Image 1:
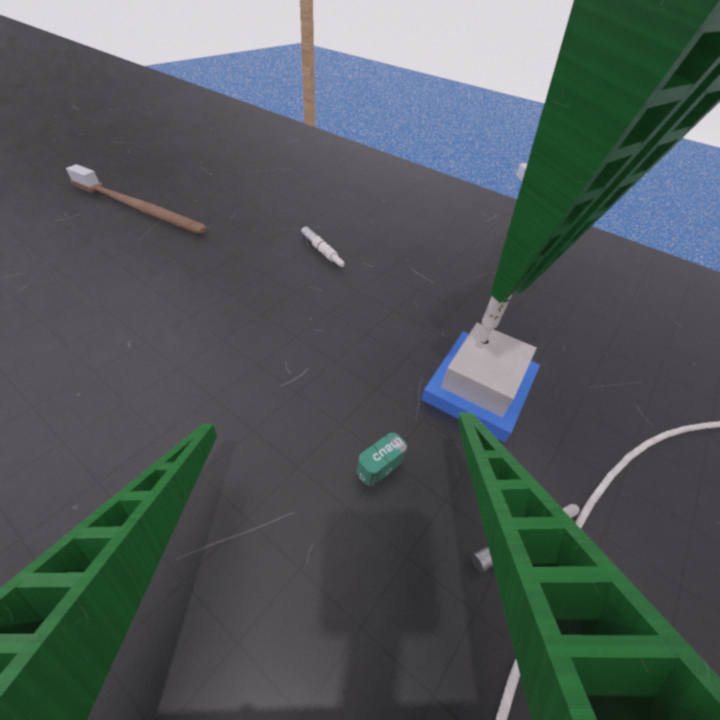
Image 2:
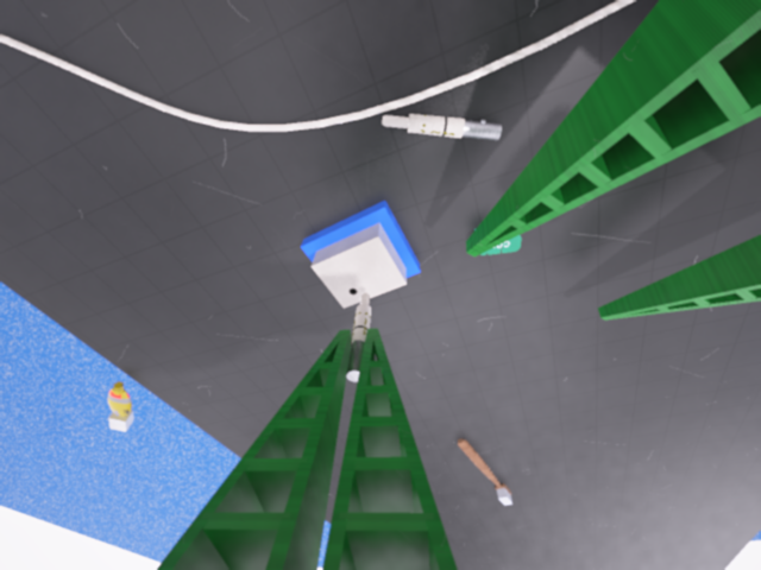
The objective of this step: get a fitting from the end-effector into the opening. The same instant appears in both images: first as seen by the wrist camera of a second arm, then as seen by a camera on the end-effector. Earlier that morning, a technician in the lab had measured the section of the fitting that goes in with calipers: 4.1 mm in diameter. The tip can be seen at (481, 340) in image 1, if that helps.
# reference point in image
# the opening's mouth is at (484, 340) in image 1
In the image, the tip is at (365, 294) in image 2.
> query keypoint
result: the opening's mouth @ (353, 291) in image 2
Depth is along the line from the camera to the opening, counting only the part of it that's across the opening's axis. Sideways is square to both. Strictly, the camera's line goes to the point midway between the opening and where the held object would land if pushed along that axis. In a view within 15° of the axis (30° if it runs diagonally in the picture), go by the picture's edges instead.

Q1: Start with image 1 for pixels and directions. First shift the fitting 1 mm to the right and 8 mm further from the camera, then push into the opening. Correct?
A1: Yes. It's already straight, so go ahead.

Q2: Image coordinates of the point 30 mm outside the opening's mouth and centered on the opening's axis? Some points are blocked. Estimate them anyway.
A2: (505, 292)

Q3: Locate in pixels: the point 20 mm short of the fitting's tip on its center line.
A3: (496, 307)

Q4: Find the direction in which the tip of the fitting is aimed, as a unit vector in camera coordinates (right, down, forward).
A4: [-0.08, 0.66, 0.75]

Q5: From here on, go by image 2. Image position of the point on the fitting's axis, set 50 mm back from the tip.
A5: (355, 376)

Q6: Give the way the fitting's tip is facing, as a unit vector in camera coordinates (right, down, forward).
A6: [0.05, -0.61, 0.79]

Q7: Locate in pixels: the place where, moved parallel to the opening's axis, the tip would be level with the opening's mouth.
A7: (366, 286)

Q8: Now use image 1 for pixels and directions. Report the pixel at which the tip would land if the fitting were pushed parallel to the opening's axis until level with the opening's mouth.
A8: (478, 349)

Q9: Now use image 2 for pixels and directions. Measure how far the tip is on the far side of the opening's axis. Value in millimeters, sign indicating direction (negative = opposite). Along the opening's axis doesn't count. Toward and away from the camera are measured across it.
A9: -4

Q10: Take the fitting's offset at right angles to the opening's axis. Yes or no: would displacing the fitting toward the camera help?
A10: No
